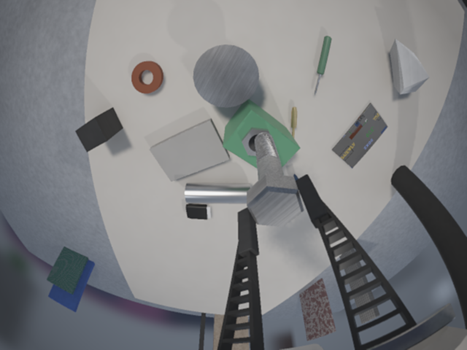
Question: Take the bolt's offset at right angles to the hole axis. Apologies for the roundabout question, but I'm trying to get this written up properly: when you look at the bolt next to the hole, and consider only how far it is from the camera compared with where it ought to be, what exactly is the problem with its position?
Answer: It's too close to the camera

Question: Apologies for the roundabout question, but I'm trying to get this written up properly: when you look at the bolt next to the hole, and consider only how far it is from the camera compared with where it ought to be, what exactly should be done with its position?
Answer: Move it farther from the camera

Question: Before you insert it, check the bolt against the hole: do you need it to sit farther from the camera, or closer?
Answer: Farther

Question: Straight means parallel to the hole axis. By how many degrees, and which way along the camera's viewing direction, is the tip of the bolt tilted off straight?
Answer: 2° away from the camera

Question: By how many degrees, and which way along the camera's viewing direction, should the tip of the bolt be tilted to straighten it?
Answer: 2° toward the camera

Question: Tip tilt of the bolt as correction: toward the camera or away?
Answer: As correction, the tip should be tilted 2° toward the camera.

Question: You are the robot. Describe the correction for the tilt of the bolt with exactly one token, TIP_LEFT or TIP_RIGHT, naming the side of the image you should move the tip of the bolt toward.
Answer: TIP_LEFT

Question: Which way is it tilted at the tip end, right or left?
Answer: right

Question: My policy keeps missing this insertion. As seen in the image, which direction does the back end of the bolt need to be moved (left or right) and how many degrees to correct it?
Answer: Right, 3 degrees

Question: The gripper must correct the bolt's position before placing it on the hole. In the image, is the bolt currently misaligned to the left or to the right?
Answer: To the right

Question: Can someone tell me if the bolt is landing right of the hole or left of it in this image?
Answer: It's landing right of it.

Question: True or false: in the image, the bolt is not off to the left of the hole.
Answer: True
